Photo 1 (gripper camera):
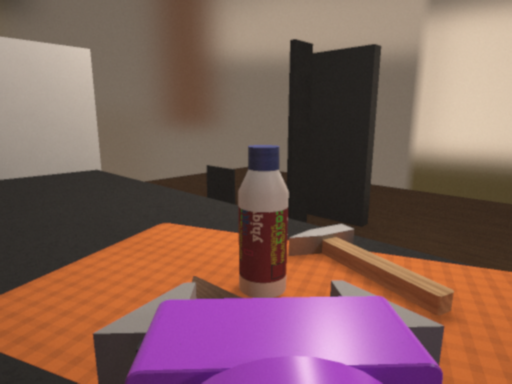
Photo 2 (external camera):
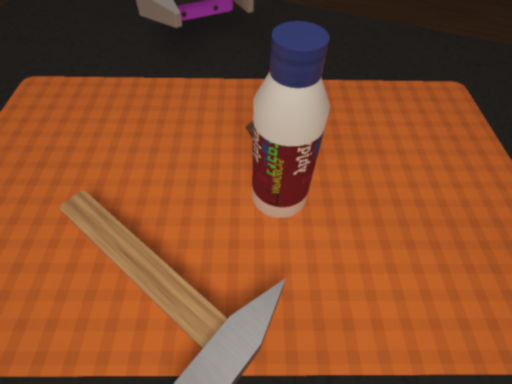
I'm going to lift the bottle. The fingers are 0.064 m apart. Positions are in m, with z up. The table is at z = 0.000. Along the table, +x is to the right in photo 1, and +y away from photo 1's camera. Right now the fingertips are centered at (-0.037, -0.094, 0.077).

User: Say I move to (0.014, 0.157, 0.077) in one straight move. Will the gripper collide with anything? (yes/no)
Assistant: yes

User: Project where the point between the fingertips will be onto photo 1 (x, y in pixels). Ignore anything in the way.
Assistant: (301, 187)

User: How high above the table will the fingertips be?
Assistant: 0.077 m
